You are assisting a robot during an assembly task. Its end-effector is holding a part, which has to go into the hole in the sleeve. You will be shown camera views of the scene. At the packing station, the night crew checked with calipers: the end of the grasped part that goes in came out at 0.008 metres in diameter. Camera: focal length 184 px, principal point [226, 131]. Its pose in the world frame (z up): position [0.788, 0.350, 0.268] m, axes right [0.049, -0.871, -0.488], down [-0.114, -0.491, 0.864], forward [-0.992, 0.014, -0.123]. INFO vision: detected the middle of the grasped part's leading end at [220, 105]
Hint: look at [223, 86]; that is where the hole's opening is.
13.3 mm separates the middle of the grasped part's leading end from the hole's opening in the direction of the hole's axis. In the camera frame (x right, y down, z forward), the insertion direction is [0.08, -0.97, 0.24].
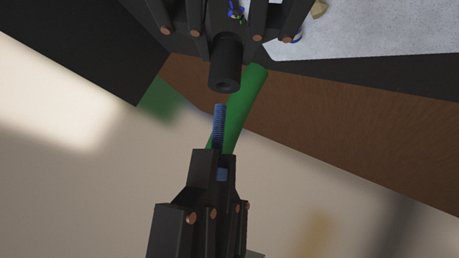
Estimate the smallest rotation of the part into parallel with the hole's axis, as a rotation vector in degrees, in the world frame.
[0, 0, 0]
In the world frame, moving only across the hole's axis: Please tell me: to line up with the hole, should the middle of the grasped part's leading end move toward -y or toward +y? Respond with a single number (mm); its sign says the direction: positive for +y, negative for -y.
-0.7
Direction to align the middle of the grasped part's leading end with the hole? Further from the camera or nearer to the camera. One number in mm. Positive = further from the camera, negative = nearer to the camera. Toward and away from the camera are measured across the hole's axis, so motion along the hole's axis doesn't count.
-0.7
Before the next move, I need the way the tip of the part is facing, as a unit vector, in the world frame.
[-0.12, 0.41, -0.91]
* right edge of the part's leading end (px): [226, 106]
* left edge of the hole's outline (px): [217, 85]
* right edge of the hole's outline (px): [230, 87]
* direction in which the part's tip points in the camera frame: [0.08, -0.97, 0.24]
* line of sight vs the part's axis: 69 degrees
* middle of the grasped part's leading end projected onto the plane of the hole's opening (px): [222, 86]
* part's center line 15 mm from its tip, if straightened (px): [218, 128]
